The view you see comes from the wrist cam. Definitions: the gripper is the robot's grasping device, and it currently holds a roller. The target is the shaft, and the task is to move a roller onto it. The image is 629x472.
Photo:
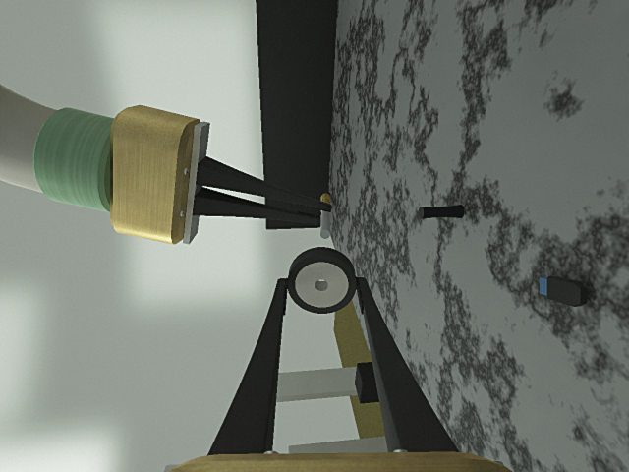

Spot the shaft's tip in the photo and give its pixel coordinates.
[325, 234]

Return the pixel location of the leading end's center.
[321, 275]

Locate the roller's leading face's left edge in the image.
[288, 275]

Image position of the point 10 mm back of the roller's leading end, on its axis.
[321, 285]

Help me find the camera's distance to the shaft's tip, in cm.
26.2 cm

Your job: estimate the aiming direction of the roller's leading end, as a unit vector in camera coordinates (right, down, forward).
[0.05, -0.42, 0.91]

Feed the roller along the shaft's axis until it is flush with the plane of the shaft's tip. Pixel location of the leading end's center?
[323, 234]
